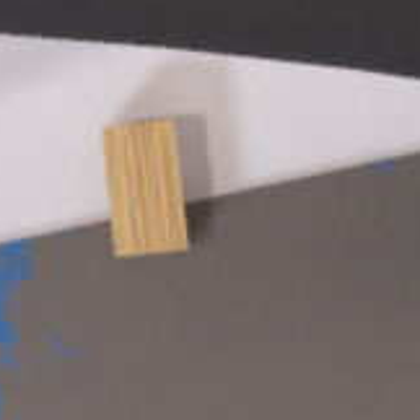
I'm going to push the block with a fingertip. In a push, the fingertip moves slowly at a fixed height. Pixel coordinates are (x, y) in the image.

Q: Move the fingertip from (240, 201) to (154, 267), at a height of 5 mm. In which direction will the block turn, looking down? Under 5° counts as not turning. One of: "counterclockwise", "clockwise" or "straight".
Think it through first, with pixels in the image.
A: In the image, it goes mostly left.
The center of mass is at (143, 189).
The push's line passes below the center of mass.
Pushing left, below the center of mass, turns it clockwise.
Answer: clockwise
